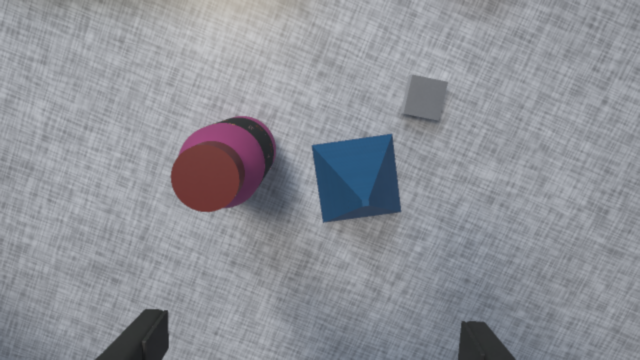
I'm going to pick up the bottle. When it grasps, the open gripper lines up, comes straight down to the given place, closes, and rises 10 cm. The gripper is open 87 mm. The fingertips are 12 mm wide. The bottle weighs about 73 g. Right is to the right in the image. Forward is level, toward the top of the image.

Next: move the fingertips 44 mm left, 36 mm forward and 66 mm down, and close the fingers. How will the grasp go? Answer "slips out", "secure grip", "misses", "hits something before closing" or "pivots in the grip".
secure grip

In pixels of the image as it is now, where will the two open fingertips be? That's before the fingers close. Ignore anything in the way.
[107, 172] and [314, 180]

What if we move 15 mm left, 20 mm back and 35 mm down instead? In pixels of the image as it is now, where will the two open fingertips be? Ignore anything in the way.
[160, 332] and [390, 341]

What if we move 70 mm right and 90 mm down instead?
[373, 237] and [554, 244]

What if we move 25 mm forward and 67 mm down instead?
[214, 198] and [419, 206]

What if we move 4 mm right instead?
[183, 329] and [473, 340]
